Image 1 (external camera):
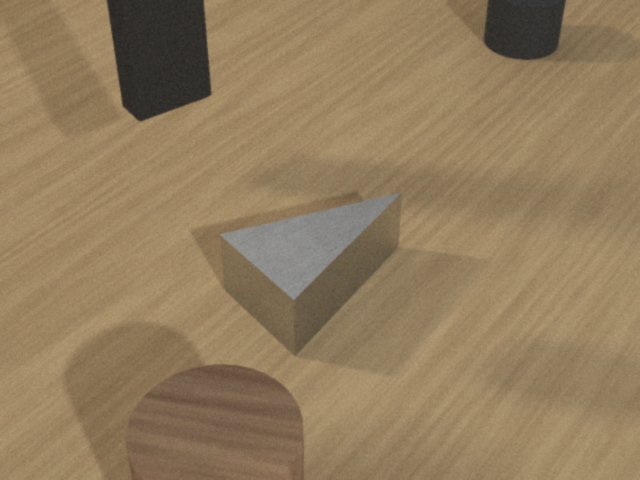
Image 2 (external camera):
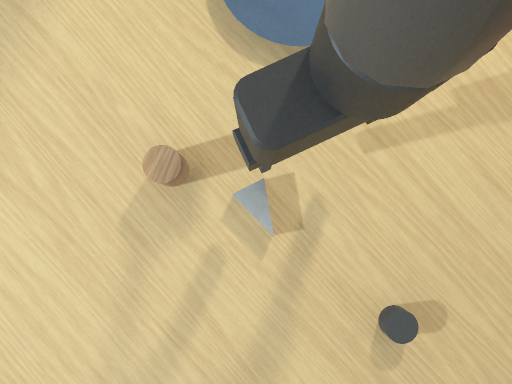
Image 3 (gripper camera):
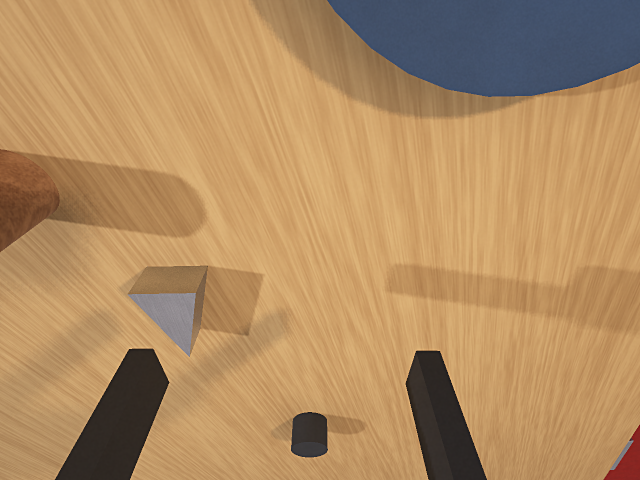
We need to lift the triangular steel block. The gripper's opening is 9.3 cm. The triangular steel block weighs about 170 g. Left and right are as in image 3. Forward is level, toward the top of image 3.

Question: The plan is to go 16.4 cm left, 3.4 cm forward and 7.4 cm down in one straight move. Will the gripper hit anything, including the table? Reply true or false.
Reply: true
